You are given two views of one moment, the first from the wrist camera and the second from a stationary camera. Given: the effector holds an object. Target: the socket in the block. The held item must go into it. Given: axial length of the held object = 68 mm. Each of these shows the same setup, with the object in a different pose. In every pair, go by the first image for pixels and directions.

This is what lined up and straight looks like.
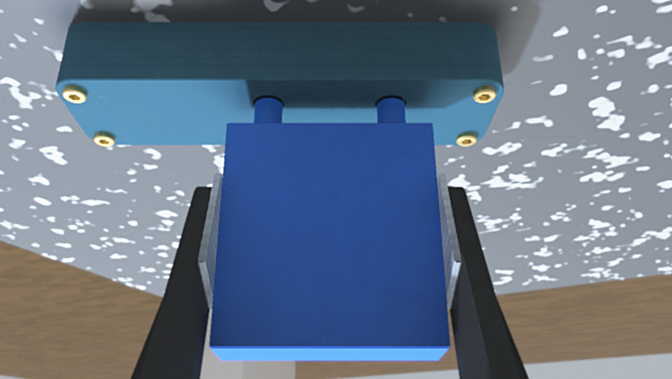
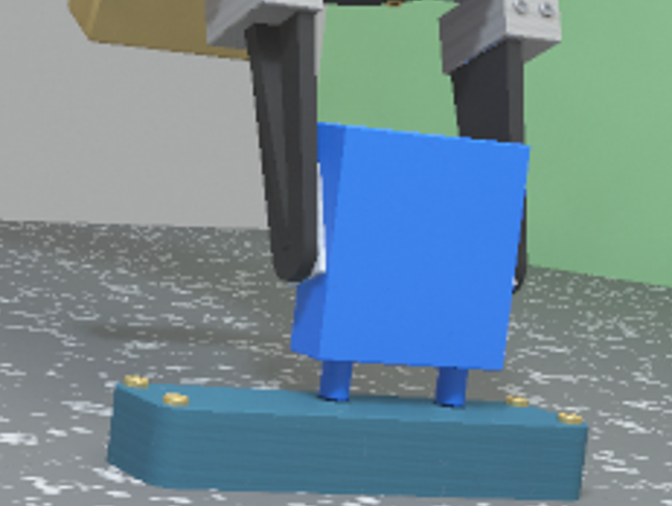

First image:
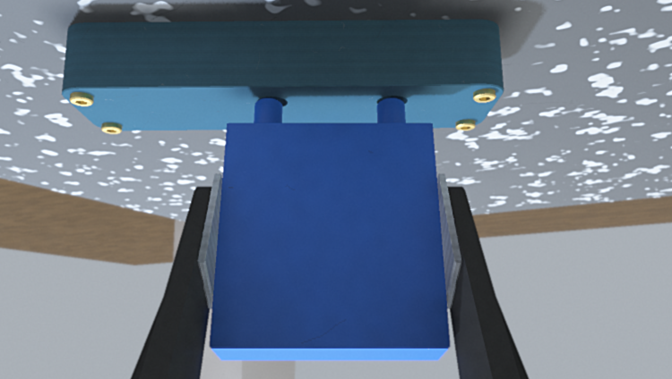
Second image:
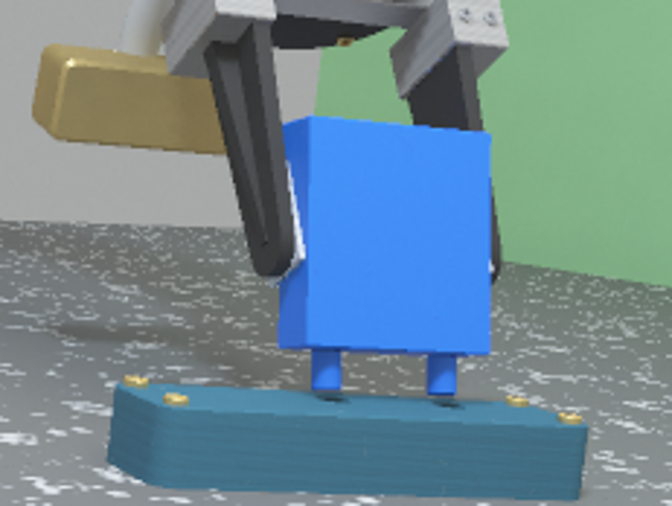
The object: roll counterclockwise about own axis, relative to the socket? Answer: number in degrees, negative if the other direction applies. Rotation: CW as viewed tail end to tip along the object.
0.0
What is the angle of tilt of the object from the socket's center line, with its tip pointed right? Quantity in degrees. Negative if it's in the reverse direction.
0.5
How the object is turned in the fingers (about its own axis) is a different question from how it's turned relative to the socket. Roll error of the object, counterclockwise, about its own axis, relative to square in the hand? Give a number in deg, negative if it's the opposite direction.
0.0
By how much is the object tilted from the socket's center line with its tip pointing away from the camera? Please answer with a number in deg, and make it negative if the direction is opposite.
11.8
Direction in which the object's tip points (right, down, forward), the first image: [0.00, -0.91, 0.42]

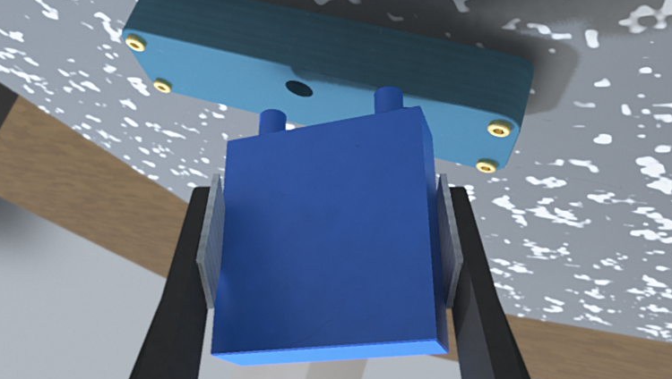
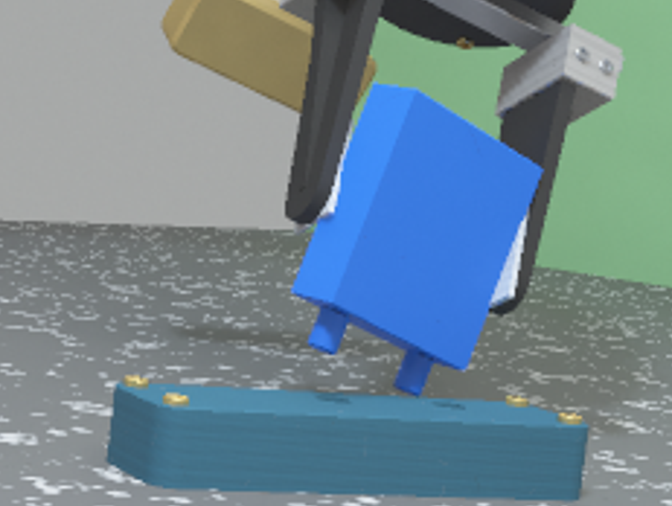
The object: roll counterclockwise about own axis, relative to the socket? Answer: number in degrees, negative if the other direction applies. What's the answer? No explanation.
14.7
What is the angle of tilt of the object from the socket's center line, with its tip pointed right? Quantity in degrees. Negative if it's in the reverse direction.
-17.1
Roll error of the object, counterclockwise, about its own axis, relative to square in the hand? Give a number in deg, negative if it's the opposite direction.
19.3
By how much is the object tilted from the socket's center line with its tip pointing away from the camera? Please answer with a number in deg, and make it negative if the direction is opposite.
7.3
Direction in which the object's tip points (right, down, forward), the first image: [0.00, -0.91, 0.42]

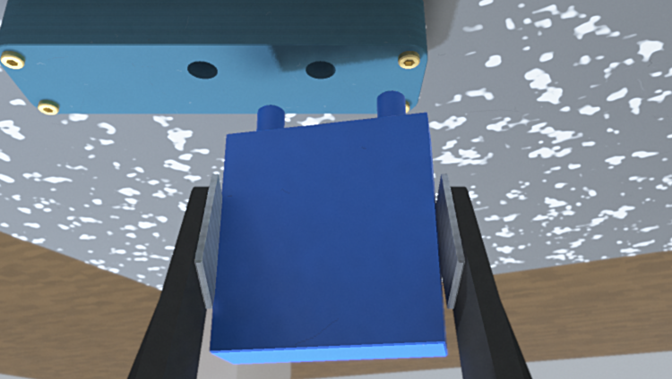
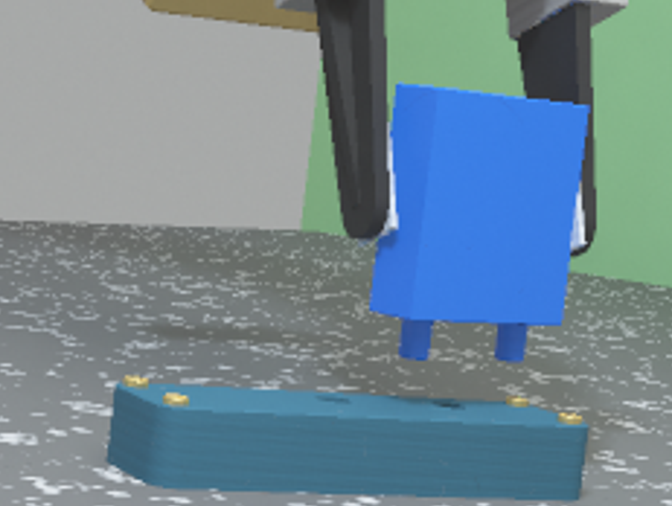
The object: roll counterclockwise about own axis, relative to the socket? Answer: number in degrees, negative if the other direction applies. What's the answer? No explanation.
11.9
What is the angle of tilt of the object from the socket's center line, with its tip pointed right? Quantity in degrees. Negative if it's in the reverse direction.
0.0
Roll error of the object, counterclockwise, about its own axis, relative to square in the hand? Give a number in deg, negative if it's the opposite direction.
11.9
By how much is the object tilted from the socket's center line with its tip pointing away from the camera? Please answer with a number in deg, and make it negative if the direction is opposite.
0.0
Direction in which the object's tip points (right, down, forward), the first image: [0.00, -0.91, 0.42]

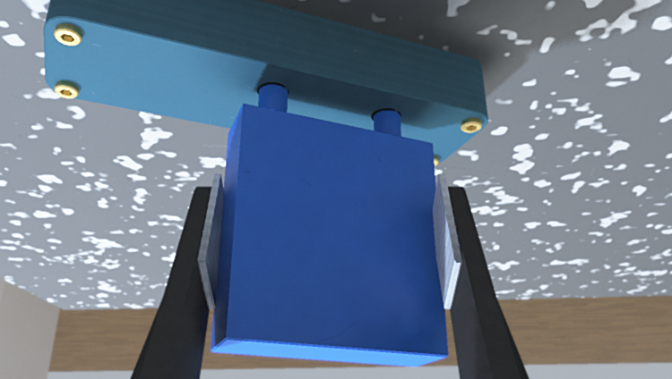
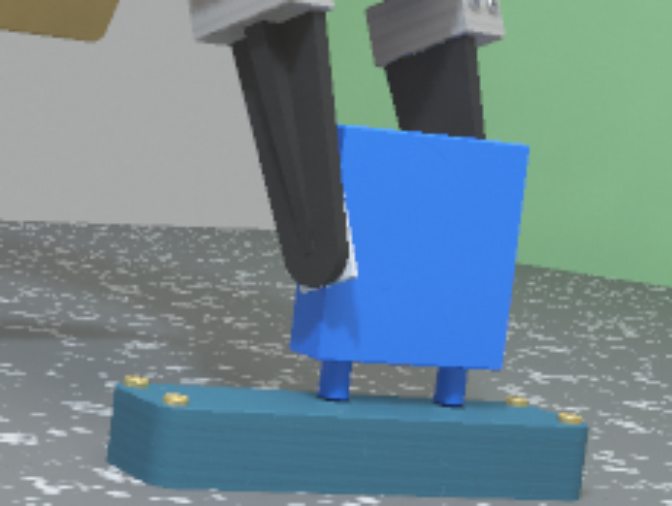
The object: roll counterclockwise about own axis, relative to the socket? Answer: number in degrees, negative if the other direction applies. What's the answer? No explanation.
0.0
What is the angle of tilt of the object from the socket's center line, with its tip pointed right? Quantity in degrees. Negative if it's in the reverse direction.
0.1
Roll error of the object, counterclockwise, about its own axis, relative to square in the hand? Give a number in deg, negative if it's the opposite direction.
-21.7
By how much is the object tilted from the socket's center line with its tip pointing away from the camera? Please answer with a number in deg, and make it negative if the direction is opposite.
-0.1
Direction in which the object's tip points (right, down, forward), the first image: [0.00, -0.91, 0.41]
